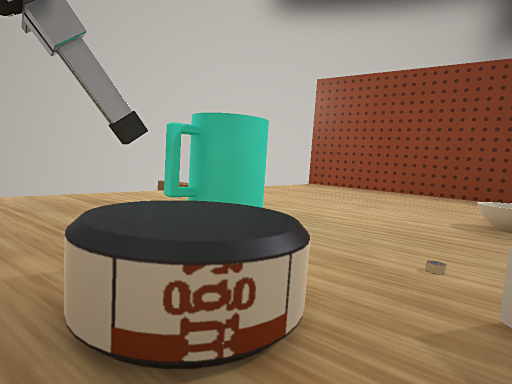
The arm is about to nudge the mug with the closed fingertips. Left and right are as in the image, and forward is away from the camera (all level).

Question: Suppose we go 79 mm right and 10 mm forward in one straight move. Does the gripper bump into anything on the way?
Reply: Yes.
